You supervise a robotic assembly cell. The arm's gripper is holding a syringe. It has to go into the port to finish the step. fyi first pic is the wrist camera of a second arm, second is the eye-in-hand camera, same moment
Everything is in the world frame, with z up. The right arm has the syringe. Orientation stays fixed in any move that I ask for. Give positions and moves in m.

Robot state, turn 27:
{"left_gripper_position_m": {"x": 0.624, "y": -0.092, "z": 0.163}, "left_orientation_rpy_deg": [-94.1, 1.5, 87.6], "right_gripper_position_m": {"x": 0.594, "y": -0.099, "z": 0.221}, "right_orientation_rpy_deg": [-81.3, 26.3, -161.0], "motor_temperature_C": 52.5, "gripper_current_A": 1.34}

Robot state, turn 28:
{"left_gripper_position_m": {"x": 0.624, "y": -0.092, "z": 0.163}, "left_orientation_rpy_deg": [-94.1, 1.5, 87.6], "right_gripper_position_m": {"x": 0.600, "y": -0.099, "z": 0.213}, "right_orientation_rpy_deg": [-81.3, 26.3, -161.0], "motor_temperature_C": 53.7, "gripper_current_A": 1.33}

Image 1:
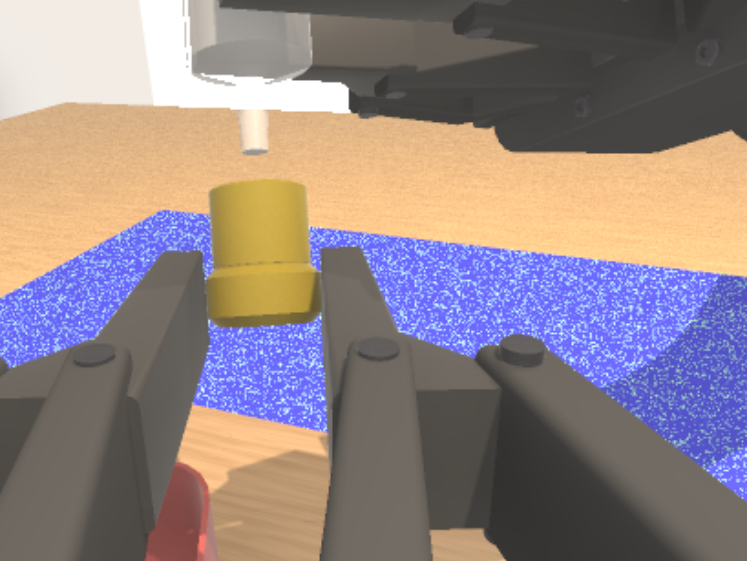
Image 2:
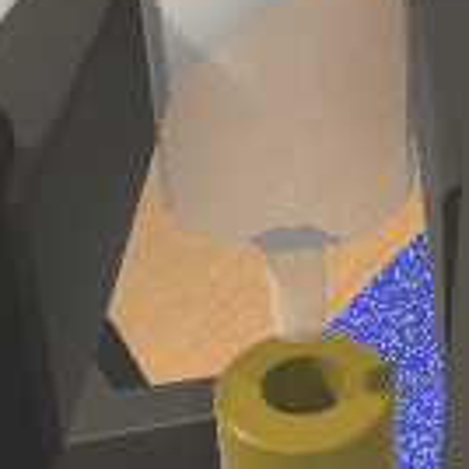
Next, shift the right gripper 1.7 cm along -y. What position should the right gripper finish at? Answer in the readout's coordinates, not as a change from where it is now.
{"x": 0.600, "y": -0.116, "z": 0.213}
